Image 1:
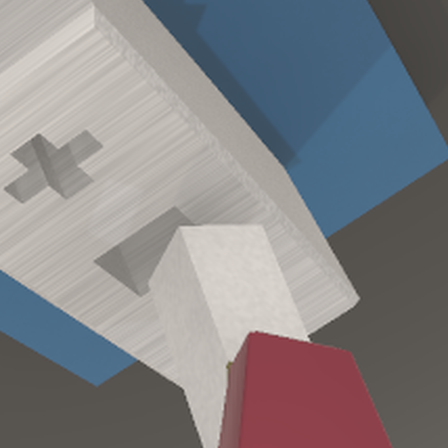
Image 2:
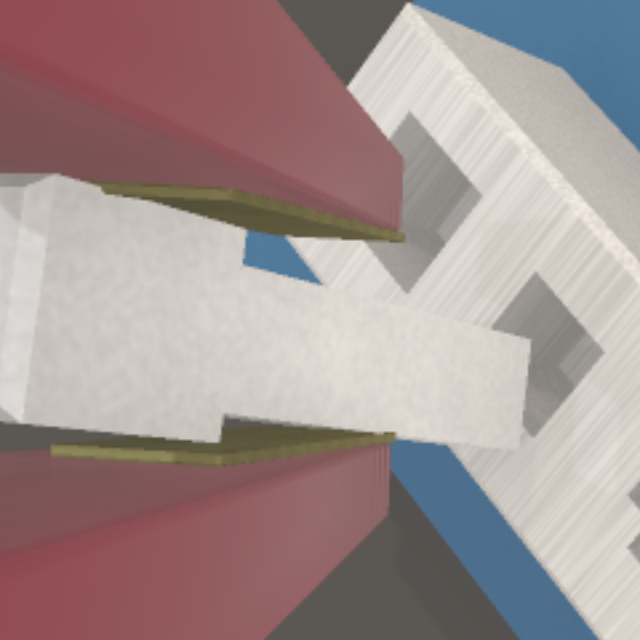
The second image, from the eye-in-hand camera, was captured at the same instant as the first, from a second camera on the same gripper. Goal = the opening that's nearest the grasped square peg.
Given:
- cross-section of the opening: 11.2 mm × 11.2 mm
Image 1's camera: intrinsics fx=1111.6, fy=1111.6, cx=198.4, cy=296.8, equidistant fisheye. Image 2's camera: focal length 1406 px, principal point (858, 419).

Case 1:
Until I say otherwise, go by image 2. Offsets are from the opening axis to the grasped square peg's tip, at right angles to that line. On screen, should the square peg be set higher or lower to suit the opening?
higher
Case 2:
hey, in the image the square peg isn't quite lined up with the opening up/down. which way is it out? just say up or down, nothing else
down
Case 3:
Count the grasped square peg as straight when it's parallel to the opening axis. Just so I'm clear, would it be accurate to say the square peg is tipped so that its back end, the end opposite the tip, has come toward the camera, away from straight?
Yes
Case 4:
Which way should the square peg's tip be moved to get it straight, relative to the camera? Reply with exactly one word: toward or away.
toward
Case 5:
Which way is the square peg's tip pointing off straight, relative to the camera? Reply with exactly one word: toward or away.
away
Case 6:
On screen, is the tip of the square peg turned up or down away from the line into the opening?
down
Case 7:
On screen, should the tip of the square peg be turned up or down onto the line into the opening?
up
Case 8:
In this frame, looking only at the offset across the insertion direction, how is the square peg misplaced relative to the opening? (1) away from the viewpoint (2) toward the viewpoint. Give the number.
1
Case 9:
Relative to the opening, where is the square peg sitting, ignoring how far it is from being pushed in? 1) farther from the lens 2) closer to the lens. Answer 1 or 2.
1
